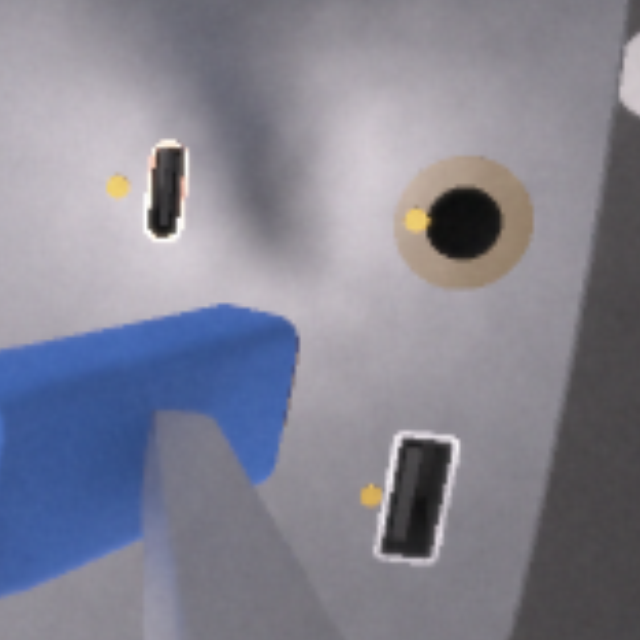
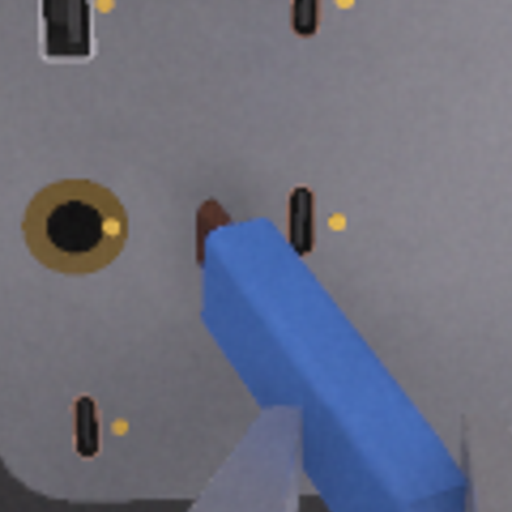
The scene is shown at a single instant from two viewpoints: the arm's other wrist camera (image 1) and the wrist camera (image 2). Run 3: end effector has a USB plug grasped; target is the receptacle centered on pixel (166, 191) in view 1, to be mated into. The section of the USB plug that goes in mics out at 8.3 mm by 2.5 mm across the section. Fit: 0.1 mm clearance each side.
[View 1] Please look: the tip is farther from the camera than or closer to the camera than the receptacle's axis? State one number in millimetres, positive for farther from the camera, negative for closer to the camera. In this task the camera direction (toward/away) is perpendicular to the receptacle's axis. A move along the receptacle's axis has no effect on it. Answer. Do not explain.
7.2

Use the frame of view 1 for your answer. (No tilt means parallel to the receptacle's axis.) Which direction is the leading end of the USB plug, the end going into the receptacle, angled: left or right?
right

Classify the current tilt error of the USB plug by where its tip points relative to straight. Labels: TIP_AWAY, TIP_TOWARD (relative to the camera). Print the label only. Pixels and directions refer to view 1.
TIP_AWAY

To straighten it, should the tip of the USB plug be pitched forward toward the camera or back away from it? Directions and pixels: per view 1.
The tip should be pitched forward toward the camera.
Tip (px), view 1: (279, 379)
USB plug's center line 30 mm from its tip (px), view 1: (88, 444)
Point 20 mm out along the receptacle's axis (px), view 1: (140, 269)
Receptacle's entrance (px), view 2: (301, 221)
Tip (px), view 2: (206, 230)
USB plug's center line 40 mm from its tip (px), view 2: (394, 490)
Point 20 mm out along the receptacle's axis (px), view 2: (316, 301)
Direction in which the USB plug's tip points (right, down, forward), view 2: [-0.46, -0.65, 0.60]
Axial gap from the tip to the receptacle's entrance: 19.0 mm
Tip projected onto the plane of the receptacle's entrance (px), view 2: (201, 159)
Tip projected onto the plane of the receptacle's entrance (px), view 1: (286, 292)
